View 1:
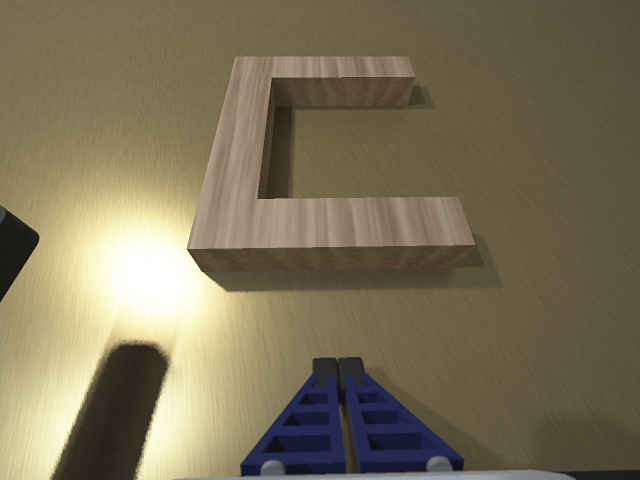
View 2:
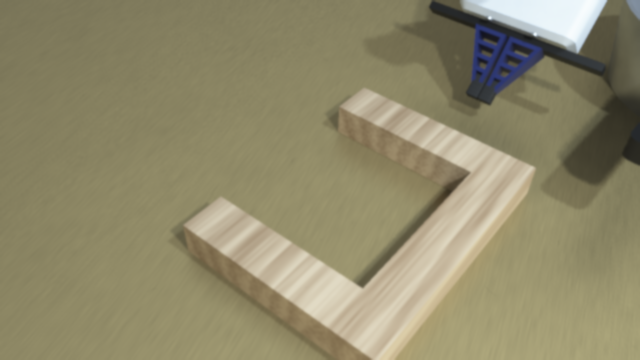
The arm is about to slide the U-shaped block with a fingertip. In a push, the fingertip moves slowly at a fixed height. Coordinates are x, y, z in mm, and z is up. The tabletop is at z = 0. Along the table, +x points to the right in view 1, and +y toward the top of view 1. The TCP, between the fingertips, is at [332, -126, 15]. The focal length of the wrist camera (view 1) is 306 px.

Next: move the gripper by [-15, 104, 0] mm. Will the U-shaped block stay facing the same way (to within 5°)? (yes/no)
yes

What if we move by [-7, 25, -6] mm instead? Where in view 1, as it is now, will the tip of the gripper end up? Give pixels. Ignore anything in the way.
[319, 310]

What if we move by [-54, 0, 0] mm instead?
[195, 366]

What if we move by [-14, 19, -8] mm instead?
[303, 324]

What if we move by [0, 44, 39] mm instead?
[339, 212]

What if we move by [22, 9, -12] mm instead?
[385, 350]
